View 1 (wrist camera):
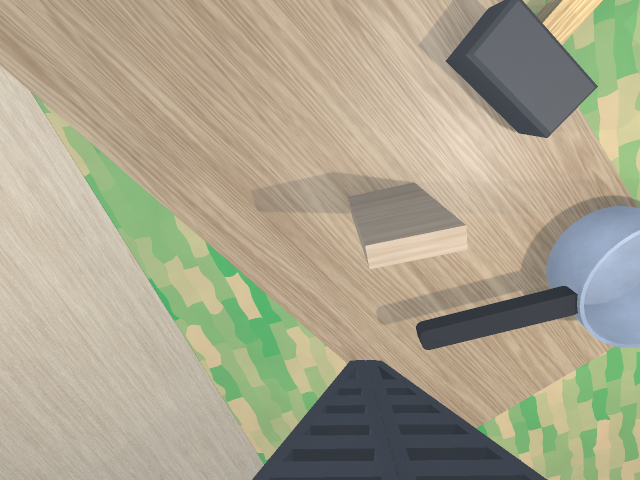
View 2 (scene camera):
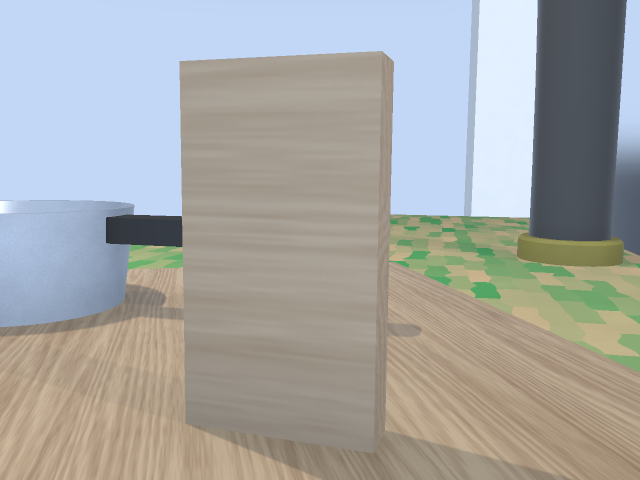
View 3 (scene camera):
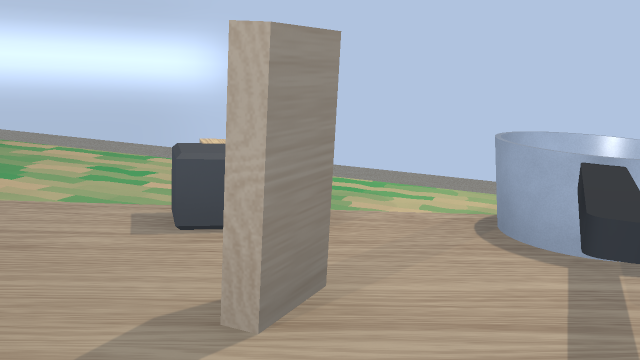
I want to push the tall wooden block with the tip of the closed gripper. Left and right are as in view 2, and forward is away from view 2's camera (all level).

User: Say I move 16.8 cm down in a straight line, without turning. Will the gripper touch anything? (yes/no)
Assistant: yes
